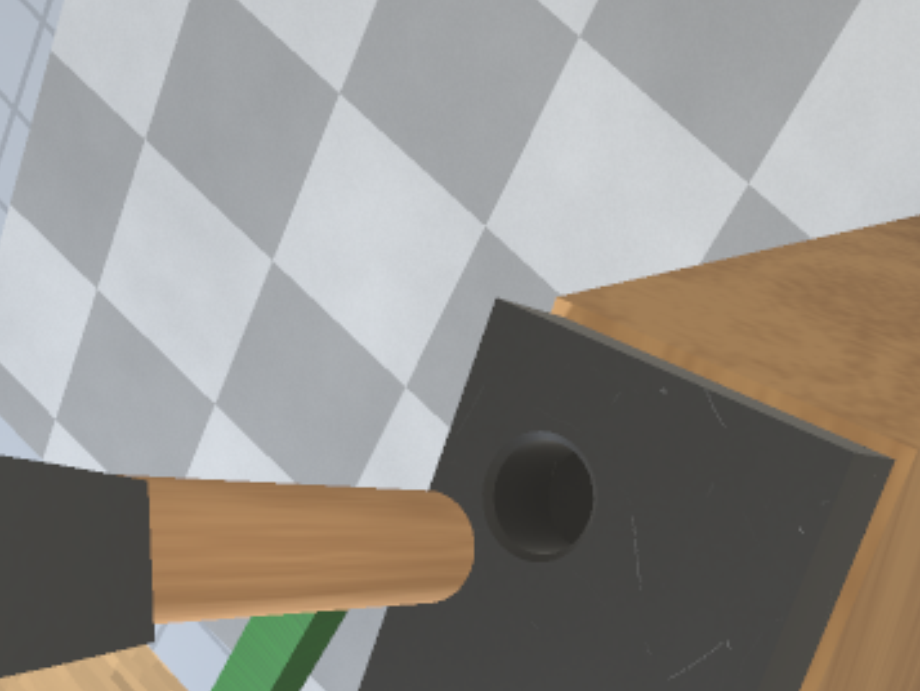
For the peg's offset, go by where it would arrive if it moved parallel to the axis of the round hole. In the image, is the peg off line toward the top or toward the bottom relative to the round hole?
Toward the bottom
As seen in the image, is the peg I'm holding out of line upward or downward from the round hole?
downward
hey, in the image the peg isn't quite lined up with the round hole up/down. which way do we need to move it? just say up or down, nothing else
up
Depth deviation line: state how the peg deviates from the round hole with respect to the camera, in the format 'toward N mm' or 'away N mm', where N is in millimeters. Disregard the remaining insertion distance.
away 1 mm
